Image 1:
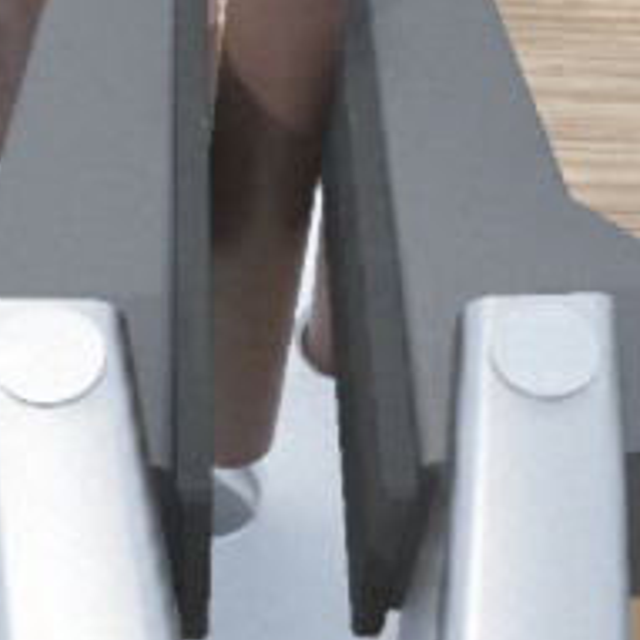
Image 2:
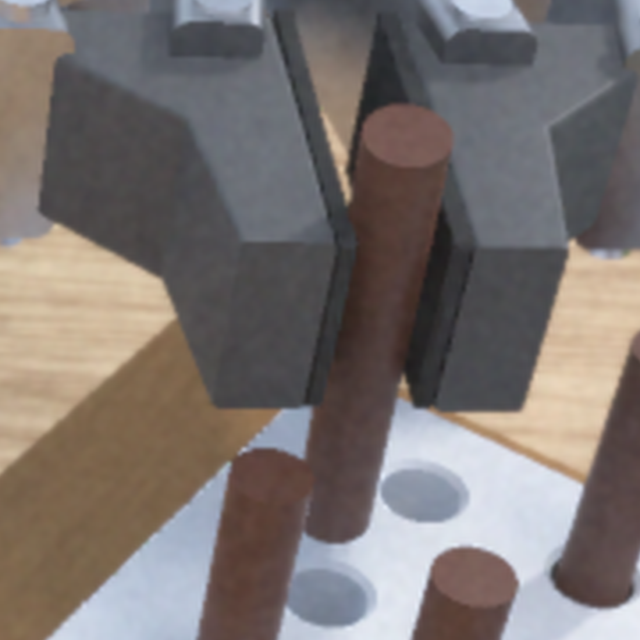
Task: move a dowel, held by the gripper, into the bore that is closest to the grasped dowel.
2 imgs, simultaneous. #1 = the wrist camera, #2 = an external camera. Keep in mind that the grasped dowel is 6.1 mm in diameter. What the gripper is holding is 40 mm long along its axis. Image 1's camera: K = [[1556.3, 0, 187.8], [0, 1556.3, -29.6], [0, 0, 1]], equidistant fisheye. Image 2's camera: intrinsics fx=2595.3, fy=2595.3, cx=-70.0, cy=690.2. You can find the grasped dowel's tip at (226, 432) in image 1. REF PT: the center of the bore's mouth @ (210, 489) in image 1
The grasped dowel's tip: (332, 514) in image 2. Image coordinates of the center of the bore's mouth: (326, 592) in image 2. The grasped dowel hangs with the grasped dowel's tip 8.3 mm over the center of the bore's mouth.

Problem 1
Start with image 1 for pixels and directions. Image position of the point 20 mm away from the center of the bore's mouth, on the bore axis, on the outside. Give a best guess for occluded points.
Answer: (214, 323)

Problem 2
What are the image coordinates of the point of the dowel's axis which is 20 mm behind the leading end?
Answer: (259, 201)

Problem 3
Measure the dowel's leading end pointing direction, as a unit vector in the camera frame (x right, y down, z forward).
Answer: [-0.07, 0.83, 0.55]

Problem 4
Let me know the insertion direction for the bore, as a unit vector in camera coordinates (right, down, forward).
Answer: [0.00, 0.75, 0.67]

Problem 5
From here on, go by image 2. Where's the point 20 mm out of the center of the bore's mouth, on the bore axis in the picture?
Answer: (372, 403)

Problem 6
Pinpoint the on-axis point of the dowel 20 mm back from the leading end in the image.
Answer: (366, 341)

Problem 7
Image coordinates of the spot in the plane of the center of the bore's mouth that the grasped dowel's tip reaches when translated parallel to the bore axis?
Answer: (314, 589)

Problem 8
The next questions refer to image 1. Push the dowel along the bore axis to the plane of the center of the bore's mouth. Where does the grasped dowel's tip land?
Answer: (224, 493)

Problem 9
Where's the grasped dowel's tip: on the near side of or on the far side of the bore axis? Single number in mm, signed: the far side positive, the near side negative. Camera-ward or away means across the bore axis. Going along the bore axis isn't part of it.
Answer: 0

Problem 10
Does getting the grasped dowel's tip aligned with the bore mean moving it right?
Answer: No

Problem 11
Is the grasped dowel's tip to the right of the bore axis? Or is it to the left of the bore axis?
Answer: Right

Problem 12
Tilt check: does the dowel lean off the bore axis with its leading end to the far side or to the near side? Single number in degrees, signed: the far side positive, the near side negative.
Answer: -8.8

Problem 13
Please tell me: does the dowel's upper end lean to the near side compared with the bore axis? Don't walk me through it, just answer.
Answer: No

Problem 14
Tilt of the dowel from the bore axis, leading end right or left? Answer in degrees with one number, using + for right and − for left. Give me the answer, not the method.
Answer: -3.8

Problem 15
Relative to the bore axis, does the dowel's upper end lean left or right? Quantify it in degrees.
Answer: Right, 3.8°
